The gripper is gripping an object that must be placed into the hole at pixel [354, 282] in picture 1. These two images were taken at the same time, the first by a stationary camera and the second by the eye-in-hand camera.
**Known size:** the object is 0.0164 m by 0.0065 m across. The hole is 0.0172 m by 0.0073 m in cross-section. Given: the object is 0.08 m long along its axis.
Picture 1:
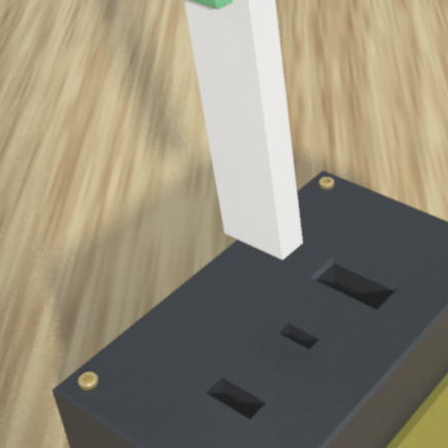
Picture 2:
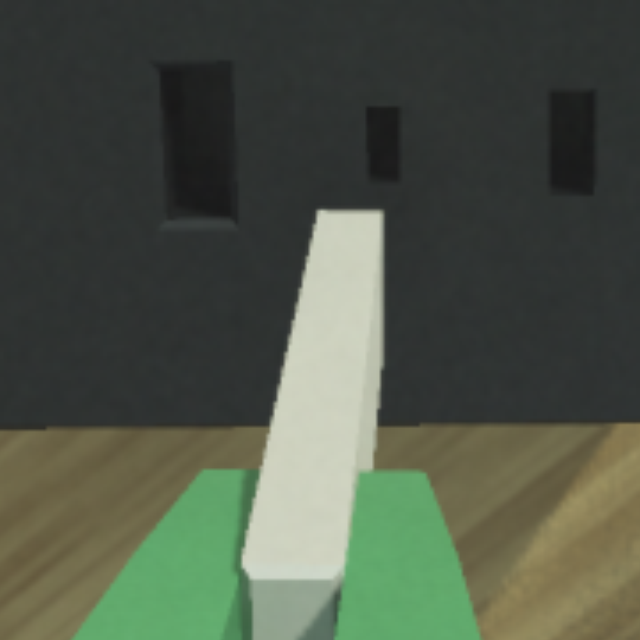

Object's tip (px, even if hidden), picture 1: (263, 240)
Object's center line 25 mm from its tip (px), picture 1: (249, 141)
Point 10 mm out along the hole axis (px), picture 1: (353, 249)
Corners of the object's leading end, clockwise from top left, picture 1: (229, 235), (245, 223), (297, 246), (282, 259)
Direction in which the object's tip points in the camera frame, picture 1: [0.07, 0.81, 0.58]
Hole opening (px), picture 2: (194, 146)
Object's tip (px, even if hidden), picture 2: (350, 285)
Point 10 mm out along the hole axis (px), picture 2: (182, 165)
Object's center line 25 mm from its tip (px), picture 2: (338, 372)
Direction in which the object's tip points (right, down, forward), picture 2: [-0.01, -0.32, 0.95]
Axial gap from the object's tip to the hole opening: 20.4 mm
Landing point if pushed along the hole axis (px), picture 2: (359, 236)
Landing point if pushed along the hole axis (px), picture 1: (269, 309)
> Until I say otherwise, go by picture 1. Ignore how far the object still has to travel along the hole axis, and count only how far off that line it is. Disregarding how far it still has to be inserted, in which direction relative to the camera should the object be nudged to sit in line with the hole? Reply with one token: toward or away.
away
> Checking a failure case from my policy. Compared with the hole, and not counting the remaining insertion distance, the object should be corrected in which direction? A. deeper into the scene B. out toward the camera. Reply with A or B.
A
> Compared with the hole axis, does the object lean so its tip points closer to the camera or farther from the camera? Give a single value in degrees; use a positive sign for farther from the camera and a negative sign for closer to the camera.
-2
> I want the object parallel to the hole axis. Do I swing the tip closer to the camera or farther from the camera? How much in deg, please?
2° farther
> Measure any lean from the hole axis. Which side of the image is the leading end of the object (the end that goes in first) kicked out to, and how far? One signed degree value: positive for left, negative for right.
-2°
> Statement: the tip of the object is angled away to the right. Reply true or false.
true
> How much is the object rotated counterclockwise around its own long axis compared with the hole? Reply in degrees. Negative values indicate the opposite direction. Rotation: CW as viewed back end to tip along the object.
-1
